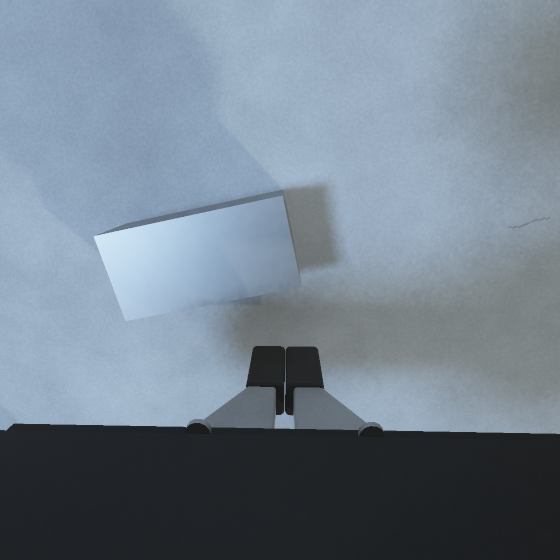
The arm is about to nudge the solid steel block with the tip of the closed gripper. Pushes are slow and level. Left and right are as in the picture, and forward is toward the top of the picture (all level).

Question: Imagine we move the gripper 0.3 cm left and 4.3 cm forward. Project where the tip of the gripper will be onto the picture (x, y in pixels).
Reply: (276, 232)

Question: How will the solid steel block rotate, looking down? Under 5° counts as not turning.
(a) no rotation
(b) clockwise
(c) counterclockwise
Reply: c

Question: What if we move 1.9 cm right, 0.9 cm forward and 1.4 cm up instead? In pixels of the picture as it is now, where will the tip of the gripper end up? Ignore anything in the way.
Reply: (350, 359)
